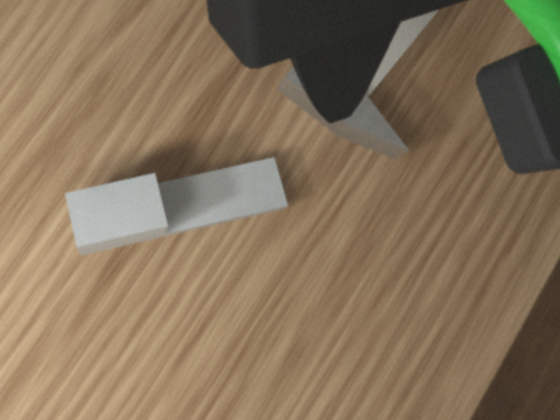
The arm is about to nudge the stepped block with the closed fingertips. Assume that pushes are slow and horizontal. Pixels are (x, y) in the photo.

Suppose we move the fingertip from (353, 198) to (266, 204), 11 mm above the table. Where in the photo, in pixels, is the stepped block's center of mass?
(147, 210)

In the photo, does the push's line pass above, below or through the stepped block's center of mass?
Through it

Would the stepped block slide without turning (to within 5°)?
Yes.
